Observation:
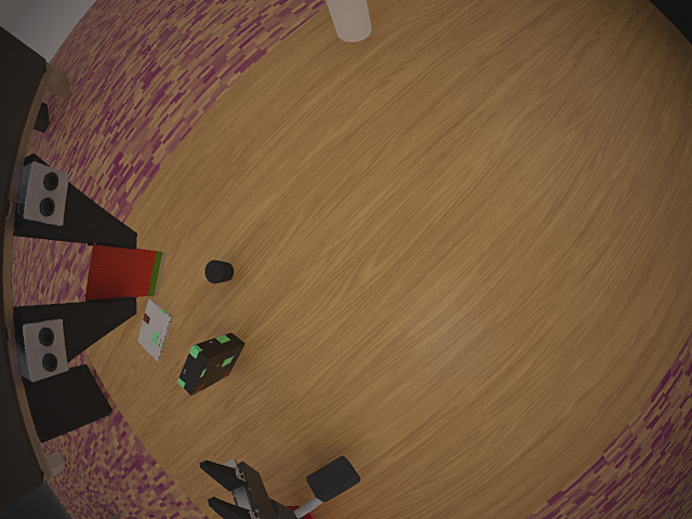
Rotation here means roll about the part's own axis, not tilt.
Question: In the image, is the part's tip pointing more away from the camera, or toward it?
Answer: away
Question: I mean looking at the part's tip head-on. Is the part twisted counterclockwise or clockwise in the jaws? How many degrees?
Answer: counterclockwise, 14°
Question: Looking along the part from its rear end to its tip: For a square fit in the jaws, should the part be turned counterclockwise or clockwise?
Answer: counterclockwise
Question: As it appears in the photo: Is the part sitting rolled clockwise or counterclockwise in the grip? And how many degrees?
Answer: clockwise, 14°
